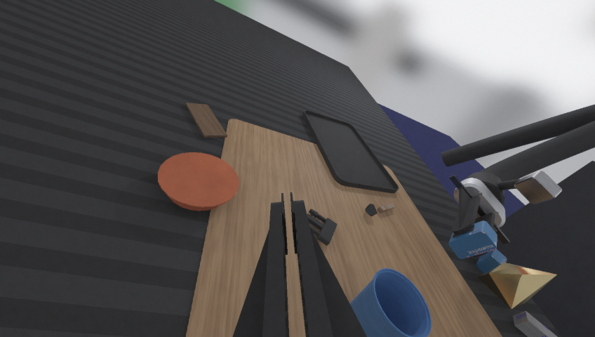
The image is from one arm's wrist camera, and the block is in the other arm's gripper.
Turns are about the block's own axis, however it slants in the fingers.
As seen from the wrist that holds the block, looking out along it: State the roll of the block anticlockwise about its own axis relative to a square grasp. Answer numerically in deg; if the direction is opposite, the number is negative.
0
